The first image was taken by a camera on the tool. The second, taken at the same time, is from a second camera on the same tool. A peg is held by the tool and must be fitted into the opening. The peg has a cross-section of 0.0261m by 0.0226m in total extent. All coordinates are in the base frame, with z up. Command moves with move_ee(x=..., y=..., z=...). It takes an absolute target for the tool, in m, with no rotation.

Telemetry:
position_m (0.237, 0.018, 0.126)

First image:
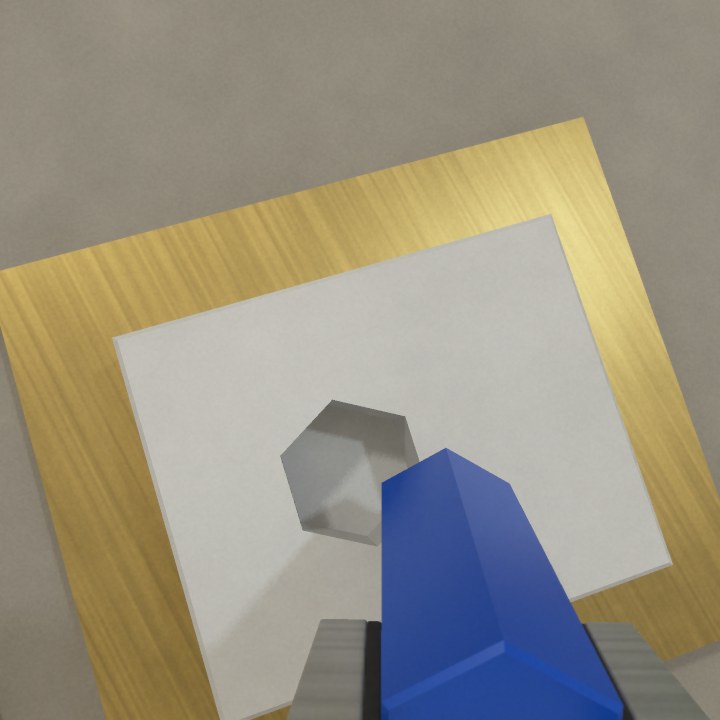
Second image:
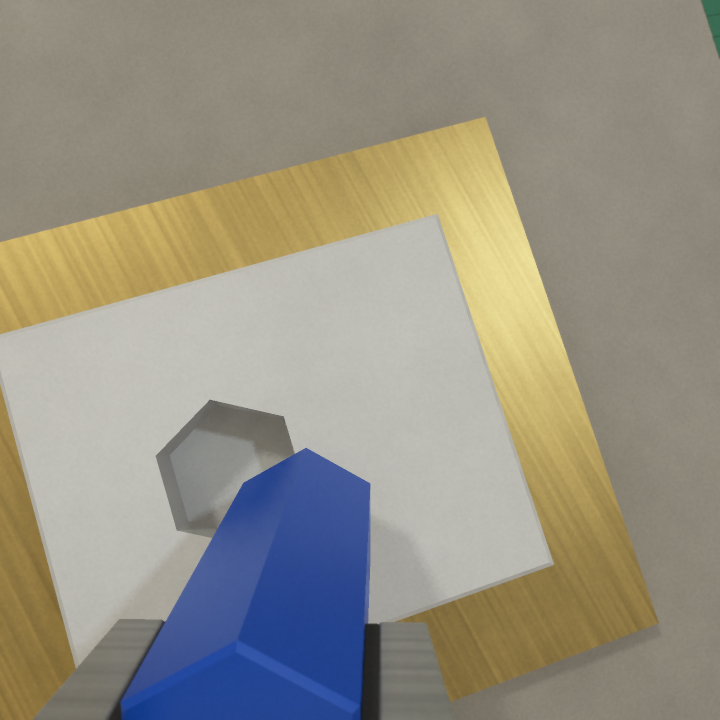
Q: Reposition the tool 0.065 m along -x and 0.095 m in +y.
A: move_ee(x=0.172, y=0.113, z=0.126)
